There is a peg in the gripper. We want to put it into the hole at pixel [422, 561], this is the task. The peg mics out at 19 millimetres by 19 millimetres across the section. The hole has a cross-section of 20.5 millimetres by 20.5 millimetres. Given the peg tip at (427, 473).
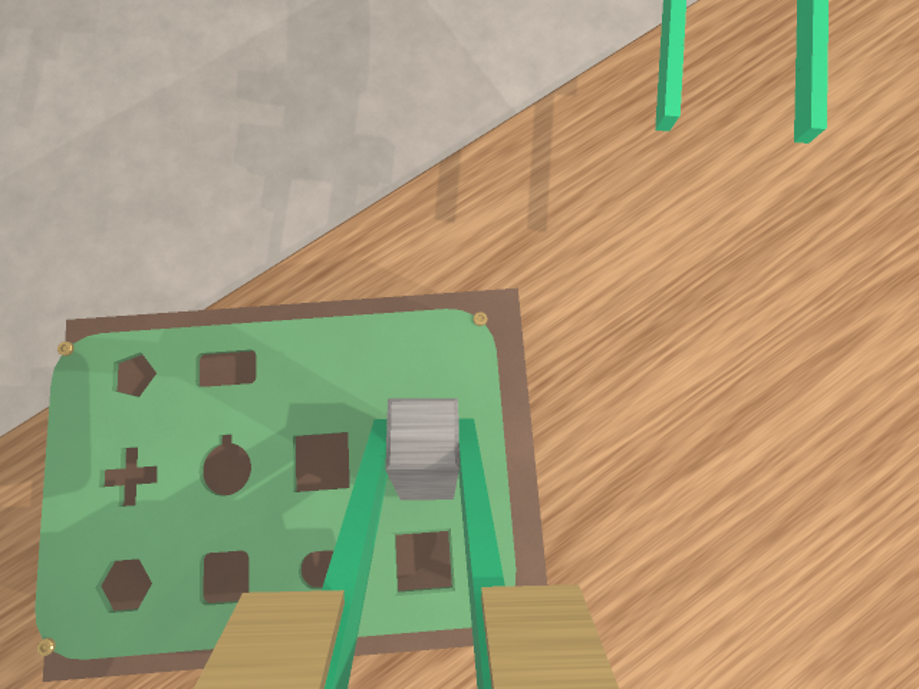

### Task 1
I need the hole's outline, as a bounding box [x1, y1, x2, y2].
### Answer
[394, 531, 452, 593]

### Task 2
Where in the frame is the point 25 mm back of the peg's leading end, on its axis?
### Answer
(425, 460)

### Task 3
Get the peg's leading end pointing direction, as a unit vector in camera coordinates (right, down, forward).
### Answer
[-0.04, 0.39, 0.92]

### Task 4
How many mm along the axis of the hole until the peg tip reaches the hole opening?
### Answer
Unclear when looking along the axis: roughly 0 to 15 mm. A side view would help.

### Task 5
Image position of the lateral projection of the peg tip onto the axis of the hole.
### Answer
(421, 567)

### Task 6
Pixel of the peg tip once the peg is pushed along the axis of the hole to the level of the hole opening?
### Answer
(428, 473)

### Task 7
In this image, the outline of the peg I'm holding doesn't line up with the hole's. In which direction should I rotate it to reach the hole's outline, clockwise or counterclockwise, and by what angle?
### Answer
Counterclockwise, 3°.

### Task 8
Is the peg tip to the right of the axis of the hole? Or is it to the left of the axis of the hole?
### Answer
right

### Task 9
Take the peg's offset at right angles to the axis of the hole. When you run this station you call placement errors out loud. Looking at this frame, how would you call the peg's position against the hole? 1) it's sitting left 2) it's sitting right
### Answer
2

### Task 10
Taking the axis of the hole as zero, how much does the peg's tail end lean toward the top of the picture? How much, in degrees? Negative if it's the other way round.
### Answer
+11

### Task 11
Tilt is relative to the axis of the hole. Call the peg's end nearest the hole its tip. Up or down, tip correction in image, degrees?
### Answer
Up 11°

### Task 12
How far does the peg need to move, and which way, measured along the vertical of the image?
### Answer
32.5 mm toward the bottom

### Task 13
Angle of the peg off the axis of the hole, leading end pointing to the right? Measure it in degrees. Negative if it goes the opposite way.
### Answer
-2

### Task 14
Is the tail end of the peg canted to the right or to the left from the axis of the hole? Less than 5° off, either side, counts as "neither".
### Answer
neither
